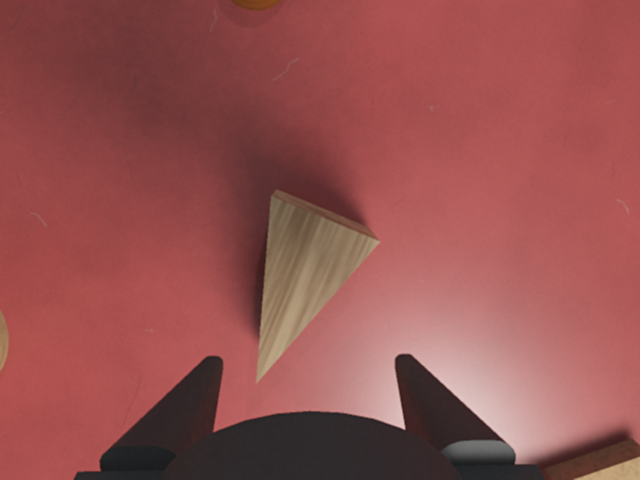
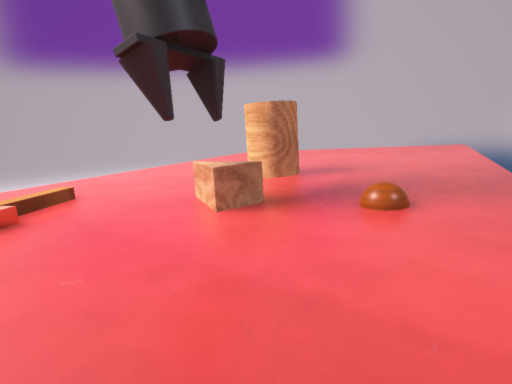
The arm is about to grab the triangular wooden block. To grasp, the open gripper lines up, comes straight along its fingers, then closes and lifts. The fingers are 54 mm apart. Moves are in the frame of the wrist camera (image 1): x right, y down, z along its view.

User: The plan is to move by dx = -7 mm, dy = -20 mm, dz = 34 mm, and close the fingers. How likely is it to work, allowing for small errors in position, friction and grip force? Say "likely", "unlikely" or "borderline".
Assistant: borderline

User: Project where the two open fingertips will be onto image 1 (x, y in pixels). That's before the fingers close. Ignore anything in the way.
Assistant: (224, 287) and (363, 286)

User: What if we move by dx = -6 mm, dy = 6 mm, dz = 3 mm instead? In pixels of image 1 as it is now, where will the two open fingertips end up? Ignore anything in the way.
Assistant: (206, 380) and (373, 378)

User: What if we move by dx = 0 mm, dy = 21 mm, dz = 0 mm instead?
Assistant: (223, 429) and (394, 426)

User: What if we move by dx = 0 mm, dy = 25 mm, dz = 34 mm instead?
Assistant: (241, 406) and (380, 404)

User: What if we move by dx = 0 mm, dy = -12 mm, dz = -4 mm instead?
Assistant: (220, 326) and (396, 325)

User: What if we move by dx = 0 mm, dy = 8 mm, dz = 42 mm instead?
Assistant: (244, 354) and (378, 353)

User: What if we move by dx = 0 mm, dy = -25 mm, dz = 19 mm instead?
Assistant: (234, 278) and (386, 277)

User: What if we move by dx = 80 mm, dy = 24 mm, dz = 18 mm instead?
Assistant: (459, 418) and (611, 416)

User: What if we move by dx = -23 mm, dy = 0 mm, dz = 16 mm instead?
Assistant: (167, 350) and (322, 349)
